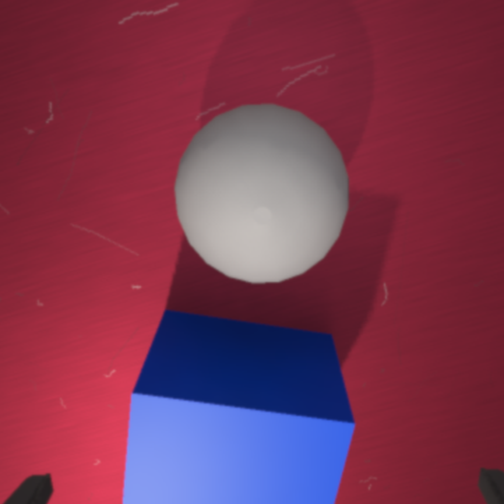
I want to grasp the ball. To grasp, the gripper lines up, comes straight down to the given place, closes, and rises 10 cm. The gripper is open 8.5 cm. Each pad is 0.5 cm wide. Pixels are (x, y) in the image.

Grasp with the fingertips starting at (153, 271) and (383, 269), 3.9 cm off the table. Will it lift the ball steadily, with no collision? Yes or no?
No
